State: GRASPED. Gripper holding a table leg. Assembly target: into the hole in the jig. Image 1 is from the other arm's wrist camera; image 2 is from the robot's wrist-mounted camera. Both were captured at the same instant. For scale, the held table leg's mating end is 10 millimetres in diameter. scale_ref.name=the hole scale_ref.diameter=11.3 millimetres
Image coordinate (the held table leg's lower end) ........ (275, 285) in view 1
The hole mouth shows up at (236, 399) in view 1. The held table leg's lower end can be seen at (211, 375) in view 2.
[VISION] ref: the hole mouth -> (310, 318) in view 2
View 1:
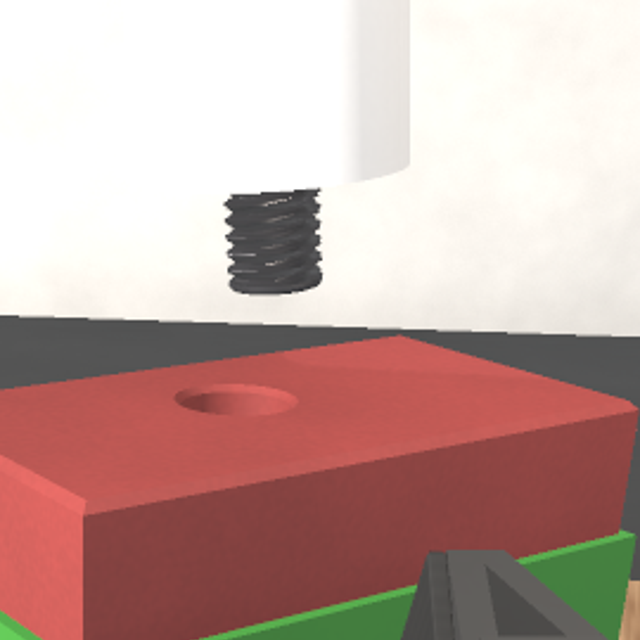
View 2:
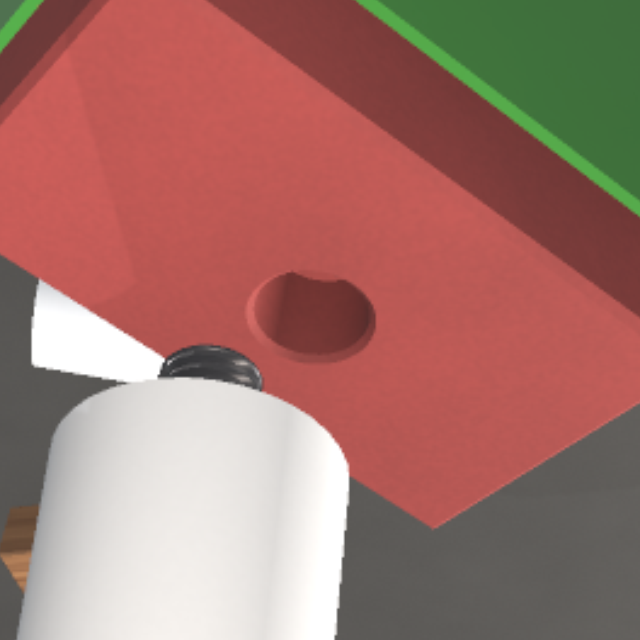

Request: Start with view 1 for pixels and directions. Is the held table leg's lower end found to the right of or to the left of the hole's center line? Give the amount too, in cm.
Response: 0.34 cm right

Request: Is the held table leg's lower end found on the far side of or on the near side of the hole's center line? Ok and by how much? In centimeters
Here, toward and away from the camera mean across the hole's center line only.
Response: 0.75 cm to the far side

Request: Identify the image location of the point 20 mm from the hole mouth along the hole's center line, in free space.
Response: (244, 191)

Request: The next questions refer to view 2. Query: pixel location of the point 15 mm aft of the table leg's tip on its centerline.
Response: (193, 507)

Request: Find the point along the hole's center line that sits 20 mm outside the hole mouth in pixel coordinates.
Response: (283, 475)

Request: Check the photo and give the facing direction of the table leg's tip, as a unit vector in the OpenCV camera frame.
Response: [0.14, -0.85, 0.51]

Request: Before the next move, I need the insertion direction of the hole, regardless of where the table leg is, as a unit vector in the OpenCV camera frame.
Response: [0.20, -0.80, 0.57]

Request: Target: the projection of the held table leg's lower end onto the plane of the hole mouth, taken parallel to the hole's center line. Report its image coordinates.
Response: (227, 300)

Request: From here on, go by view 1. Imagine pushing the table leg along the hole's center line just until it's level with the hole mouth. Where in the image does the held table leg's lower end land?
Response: (270, 382)
